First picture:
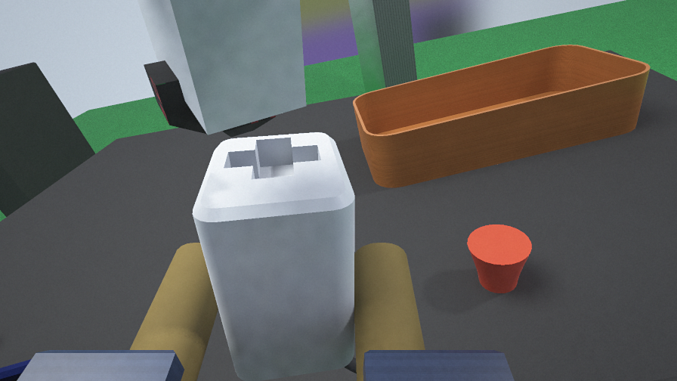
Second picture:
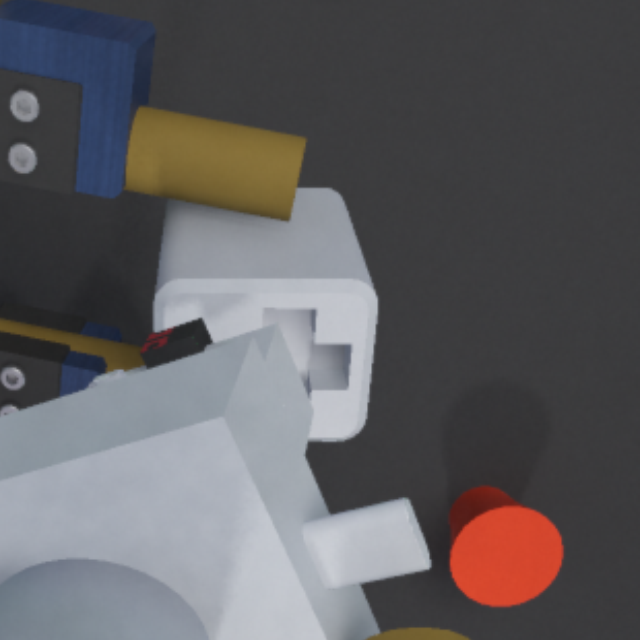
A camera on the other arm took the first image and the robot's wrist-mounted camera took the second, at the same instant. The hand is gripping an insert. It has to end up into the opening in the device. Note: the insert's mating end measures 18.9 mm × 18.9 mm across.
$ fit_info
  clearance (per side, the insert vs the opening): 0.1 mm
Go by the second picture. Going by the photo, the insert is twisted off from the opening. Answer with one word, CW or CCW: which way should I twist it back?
CW
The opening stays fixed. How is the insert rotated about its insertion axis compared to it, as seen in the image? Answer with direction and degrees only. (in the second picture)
counterclockwise 23.9 degrees
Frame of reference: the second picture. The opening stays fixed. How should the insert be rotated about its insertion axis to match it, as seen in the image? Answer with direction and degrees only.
clockwise 23.9 degrees
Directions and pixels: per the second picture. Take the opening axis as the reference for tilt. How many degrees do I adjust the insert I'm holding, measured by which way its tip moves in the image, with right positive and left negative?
-10.9°
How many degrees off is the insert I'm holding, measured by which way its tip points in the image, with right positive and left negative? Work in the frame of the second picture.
10.9°
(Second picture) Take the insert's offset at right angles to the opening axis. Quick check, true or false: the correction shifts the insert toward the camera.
False
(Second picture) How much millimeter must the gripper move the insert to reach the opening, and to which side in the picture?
11 mm to the right
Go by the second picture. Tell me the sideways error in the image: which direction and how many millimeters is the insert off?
Left, 11 mm
